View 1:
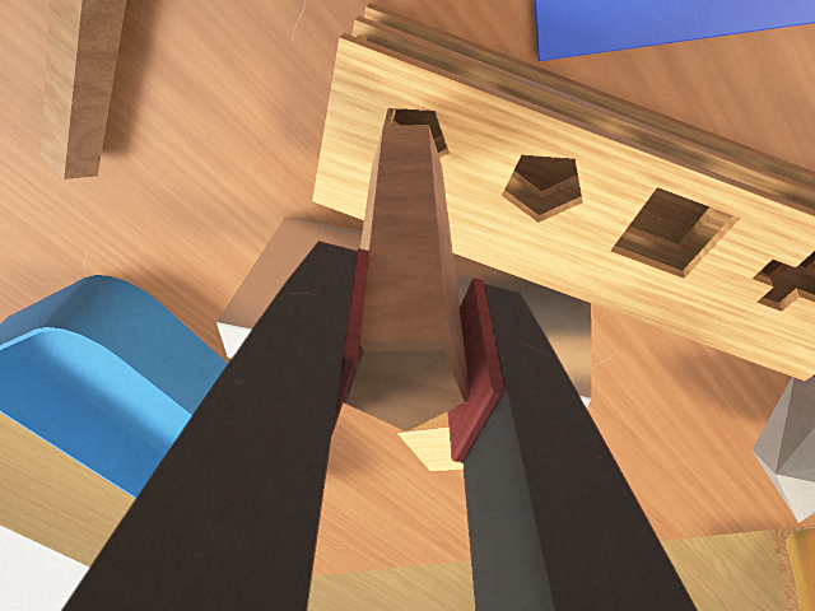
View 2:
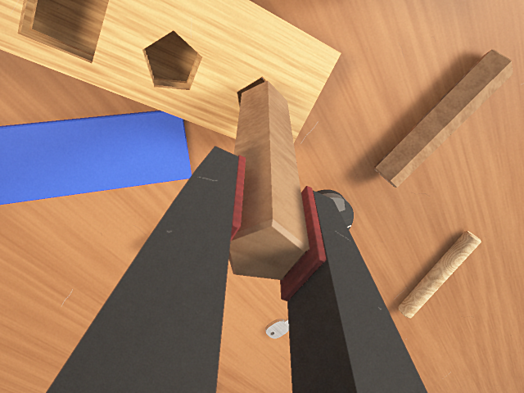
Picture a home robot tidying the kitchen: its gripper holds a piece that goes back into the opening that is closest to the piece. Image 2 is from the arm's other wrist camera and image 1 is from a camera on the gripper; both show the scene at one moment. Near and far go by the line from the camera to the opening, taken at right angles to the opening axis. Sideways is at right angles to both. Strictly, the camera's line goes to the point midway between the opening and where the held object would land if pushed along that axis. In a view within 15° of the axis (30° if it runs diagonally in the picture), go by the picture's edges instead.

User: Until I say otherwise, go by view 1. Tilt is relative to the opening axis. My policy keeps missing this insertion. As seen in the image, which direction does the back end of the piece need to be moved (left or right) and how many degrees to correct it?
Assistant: Left, 8.6 degrees
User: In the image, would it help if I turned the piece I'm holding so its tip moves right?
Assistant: Yes
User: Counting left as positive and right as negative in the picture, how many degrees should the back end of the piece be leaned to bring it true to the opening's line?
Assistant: 8.6°
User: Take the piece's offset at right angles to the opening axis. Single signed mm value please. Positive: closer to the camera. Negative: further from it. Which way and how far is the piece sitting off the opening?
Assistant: -1.3
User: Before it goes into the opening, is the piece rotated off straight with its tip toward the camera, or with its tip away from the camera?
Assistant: It's rotated with its tip away from the camera.
